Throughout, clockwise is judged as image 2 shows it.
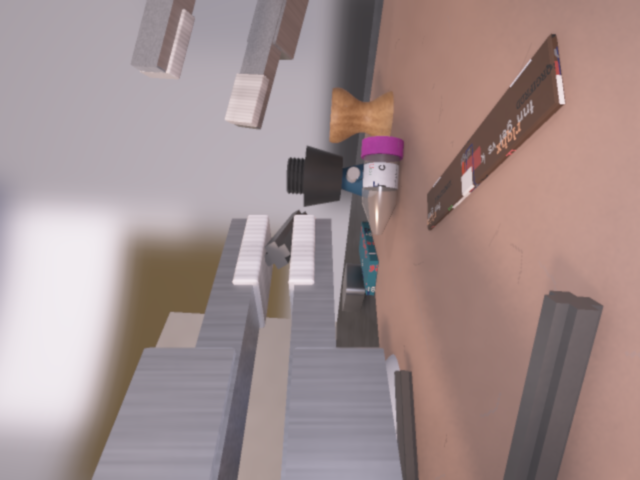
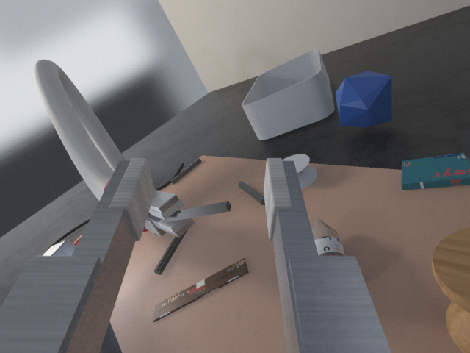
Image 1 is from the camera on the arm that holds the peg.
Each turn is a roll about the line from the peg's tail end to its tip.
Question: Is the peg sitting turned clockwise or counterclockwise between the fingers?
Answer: Clockwise
